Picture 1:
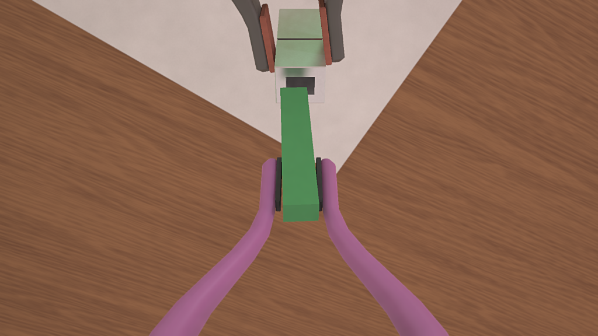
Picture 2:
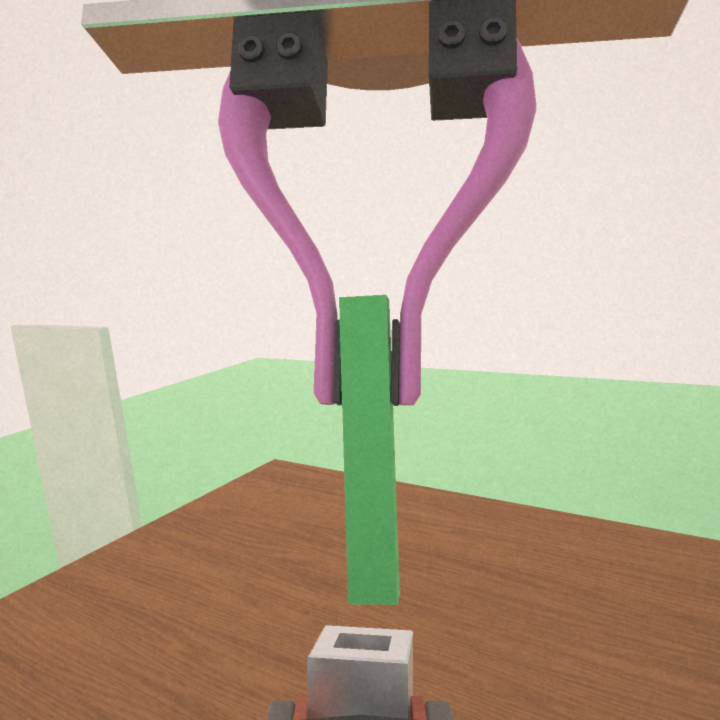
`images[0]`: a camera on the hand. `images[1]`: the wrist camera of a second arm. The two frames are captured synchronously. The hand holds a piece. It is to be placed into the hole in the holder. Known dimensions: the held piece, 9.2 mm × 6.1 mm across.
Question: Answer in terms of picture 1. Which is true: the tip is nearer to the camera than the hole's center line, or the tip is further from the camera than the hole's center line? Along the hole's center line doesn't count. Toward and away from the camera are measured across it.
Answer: nearer
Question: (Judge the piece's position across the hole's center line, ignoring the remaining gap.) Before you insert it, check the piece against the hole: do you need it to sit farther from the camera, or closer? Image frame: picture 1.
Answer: Farther
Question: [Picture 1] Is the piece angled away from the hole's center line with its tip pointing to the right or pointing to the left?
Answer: left
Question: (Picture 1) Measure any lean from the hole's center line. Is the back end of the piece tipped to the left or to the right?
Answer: right
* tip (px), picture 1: (293, 95)
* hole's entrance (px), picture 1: (300, 85)
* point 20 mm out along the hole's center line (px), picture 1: (300, 116)
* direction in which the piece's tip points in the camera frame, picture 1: [-0.04, -0.64, 0.77]
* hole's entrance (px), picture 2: (363, 641)
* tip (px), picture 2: (374, 599)
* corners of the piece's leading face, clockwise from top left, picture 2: (353, 594), (399, 594), (397, 604), (348, 604)
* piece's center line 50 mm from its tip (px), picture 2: (365, 338)
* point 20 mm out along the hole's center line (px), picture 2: (363, 536)
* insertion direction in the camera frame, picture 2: [-0.01, 1.00, -0.05]
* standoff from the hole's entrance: 0.009 m
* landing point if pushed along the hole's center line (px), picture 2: (374, 645)
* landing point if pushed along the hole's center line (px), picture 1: (293, 82)
